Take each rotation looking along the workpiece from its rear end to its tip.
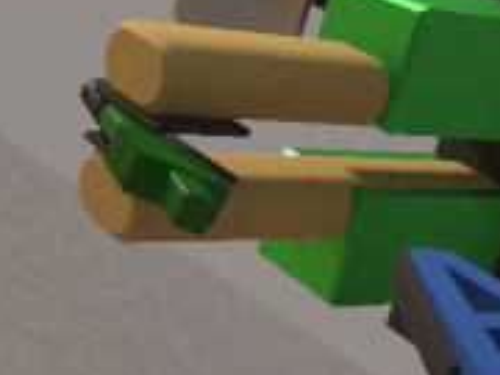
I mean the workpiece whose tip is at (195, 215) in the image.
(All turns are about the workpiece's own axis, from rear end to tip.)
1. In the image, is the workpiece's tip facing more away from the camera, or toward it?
toward
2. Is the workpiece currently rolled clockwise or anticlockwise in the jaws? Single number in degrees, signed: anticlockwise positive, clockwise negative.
14.1
